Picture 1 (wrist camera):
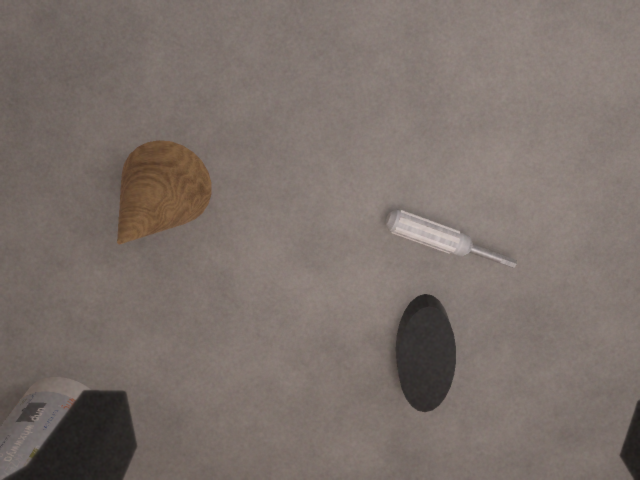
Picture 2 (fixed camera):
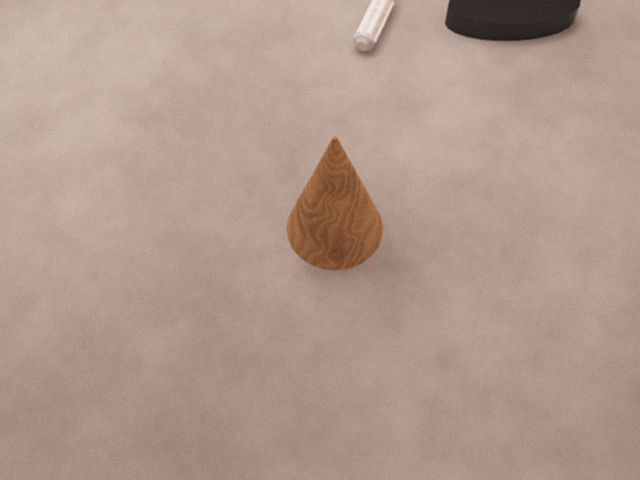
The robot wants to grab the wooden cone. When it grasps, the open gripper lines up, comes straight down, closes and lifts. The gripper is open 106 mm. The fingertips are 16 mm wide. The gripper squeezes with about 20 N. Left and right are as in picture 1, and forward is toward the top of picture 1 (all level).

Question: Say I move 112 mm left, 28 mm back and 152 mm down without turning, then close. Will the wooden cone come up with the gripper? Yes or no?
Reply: Yes

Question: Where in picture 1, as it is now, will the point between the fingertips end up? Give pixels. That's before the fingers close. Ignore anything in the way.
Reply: (126, 234)

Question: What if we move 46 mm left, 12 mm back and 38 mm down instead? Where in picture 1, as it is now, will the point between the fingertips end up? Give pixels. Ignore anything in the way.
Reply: (206, 354)

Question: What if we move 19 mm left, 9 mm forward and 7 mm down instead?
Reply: (290, 369)
